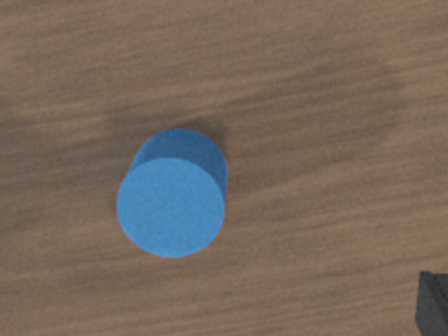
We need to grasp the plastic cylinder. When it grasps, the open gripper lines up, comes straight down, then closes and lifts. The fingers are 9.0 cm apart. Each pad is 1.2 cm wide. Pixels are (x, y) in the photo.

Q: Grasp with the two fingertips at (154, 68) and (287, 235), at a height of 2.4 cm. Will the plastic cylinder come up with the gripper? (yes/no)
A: no
